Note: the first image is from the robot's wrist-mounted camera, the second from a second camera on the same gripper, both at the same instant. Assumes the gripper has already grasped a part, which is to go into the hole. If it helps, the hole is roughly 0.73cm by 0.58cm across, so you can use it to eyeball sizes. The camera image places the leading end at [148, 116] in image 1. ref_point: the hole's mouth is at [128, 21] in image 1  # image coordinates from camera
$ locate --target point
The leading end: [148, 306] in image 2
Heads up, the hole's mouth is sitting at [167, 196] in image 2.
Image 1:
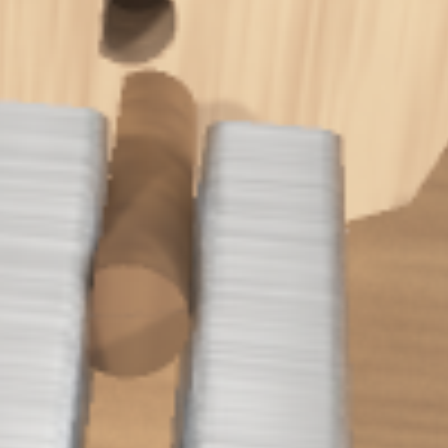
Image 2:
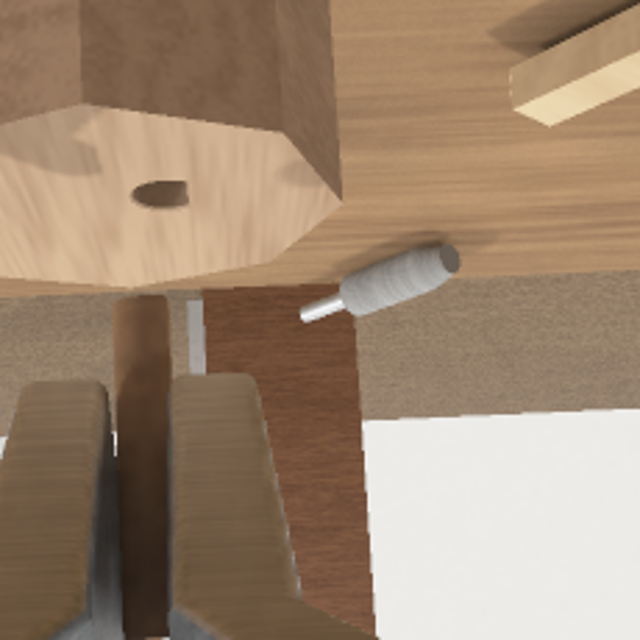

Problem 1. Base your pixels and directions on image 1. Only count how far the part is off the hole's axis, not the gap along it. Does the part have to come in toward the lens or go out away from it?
in
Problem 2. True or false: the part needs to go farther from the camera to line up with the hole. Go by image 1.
False
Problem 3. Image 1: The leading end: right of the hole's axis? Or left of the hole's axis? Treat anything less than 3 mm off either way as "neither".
neither
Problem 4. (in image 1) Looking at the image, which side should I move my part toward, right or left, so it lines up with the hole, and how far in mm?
Left, 2.4 mm
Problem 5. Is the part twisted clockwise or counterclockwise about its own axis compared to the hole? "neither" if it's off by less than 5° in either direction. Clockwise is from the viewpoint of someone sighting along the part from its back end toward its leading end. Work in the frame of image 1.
neither
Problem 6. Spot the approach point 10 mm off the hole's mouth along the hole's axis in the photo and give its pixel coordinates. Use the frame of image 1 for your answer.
[121, 64]
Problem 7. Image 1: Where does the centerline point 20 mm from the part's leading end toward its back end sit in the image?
[136, 231]
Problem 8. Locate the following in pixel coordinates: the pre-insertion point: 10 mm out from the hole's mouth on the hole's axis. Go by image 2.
[171, 290]
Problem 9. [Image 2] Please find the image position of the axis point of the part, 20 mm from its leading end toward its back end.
[156, 508]
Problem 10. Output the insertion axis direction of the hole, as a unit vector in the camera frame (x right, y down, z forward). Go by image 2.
[-0.05, -0.99, 0.15]
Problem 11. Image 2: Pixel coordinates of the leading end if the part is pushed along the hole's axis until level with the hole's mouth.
[143, 185]
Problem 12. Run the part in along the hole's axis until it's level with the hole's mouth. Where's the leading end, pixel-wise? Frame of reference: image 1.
[154, 59]
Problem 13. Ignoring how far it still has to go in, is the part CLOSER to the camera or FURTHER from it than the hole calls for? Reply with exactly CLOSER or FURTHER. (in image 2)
CLOSER
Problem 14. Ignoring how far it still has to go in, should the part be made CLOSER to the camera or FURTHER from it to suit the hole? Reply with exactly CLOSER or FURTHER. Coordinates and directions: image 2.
FURTHER
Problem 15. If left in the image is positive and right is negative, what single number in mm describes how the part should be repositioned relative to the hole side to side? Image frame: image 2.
-2.4 mm
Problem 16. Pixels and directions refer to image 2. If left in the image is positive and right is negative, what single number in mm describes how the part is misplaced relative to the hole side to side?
+2.4 mm
